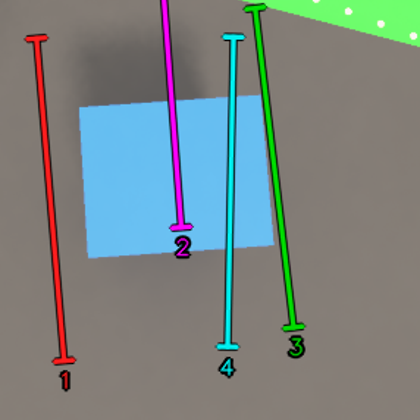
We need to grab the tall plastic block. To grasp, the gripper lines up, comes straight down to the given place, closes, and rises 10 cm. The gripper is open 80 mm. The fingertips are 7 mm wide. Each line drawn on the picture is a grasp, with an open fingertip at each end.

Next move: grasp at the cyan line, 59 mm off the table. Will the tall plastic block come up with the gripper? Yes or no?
Yes
